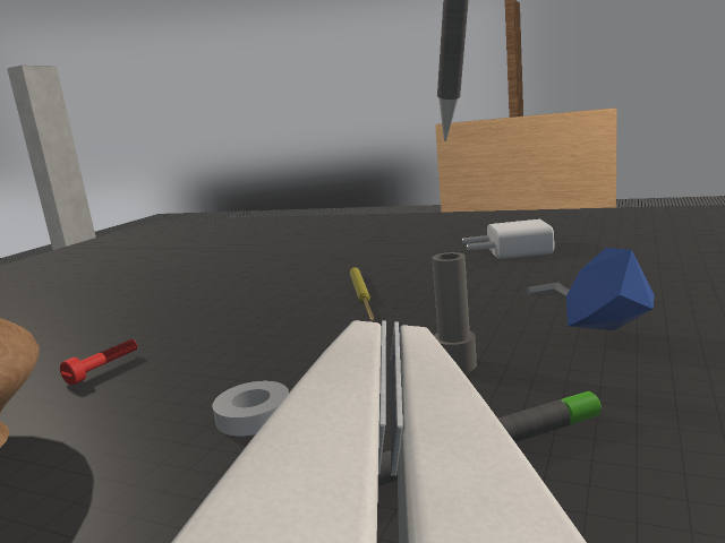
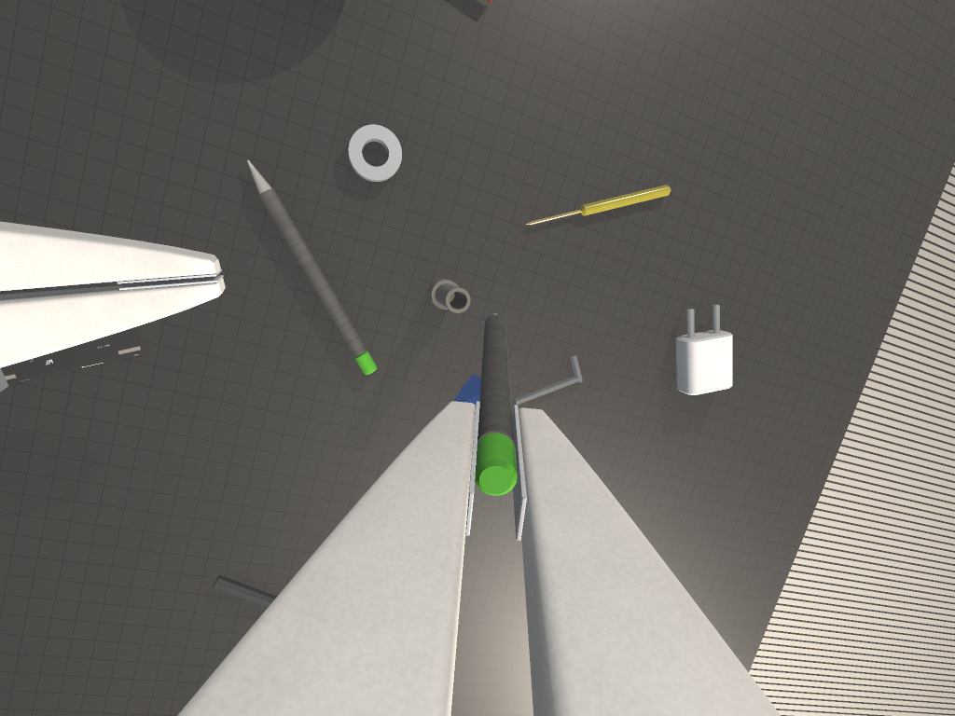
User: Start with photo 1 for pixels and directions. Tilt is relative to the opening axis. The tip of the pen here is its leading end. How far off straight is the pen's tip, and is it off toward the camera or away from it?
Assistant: 15.6°, away from the camera
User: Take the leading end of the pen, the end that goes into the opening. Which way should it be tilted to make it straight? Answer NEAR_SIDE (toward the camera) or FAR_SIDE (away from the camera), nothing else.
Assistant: NEAR_SIDE
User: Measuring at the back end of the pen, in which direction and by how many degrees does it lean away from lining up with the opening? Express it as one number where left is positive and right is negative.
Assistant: -7.8°
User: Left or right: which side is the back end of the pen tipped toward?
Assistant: Right
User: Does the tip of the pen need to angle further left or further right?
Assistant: Further right
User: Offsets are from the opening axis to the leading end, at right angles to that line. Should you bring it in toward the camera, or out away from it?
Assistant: In toward the camera
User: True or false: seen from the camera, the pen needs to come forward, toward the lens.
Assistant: True
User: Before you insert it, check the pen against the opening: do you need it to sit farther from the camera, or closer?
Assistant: Closer
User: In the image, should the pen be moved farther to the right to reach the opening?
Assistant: No
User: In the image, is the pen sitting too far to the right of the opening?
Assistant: Yes
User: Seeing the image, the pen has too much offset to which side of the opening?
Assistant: The right
